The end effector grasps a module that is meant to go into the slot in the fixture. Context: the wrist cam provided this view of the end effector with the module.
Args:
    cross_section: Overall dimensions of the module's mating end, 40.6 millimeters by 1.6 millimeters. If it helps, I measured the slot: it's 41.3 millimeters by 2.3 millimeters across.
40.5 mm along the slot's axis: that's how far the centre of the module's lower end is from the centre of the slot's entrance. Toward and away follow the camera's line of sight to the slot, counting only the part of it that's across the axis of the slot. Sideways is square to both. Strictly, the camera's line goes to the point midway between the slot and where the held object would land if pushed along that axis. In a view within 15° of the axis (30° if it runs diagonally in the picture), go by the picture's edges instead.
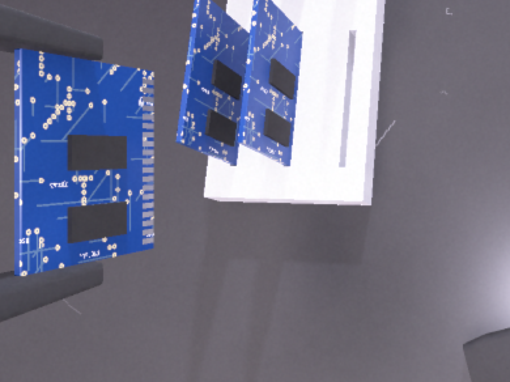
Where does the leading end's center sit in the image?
(151, 159)
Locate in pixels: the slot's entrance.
(347, 97)
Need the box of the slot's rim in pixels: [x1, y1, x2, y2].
[338, 29, 356, 167]
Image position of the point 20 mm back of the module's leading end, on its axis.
(83, 161)
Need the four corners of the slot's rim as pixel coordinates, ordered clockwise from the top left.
(349, 29), (356, 29), (346, 167), (338, 167)
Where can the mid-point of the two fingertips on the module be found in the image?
(85, 161)
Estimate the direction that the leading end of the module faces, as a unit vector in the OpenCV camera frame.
[0.30, 0.00, 0.96]
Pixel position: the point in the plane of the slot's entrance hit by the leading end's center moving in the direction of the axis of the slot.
(233, 187)
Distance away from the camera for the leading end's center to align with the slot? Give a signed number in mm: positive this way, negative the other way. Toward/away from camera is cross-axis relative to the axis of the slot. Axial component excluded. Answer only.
-16.0
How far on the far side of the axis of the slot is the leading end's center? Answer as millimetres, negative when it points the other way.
+16.0
